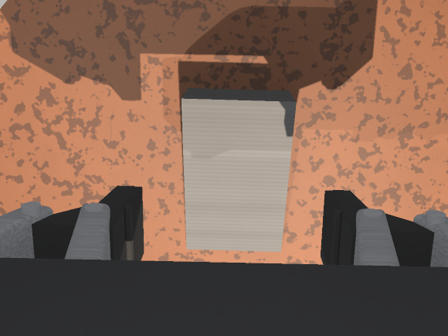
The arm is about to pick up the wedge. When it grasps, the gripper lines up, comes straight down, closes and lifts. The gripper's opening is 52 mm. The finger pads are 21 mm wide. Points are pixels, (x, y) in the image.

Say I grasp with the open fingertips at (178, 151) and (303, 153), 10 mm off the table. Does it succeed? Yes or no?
Yes
